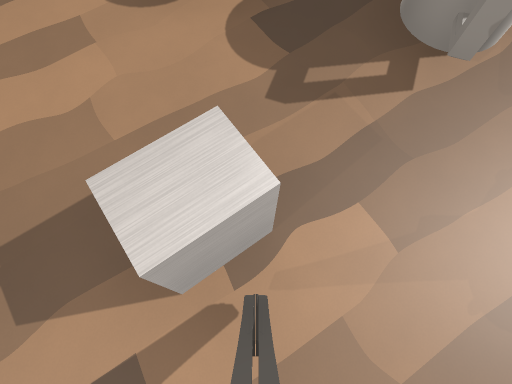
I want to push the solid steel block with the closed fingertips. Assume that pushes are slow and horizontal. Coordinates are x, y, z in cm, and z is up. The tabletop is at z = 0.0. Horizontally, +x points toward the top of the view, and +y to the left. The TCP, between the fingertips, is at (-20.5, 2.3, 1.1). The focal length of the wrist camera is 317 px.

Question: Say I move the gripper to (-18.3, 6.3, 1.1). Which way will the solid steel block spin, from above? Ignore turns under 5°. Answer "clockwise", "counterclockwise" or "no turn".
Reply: clockwise

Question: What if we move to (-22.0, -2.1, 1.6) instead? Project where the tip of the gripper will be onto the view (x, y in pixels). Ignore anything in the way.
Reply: (368, 338)
